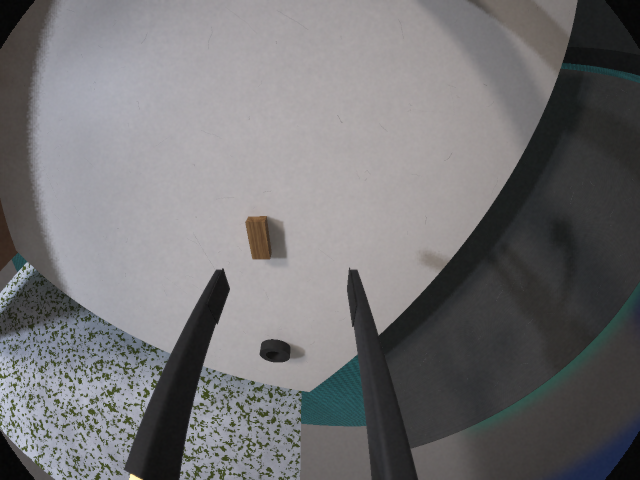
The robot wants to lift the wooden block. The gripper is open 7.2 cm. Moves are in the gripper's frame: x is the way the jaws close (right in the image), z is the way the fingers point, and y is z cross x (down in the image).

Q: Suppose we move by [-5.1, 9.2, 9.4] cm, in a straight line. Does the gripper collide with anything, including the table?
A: No

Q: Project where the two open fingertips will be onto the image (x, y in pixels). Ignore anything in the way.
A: [228, 282] and [288, 283]

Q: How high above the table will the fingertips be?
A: 2.7 cm

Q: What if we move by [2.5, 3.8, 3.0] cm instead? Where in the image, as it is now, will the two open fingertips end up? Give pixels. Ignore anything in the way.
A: [279, 289] and [371, 287]

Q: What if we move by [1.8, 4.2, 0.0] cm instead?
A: [266, 322] and [368, 320]

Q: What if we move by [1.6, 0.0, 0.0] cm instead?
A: [251, 279] and [374, 278]

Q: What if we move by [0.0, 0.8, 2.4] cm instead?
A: [239, 264] and [342, 263]

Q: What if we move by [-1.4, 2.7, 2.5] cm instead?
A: [228, 282] and [322, 283]

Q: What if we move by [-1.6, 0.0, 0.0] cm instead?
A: [203, 277] and [319, 279]

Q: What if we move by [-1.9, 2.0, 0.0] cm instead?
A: [208, 300] and [314, 303]

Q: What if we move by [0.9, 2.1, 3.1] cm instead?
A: [255, 271] and [352, 270]
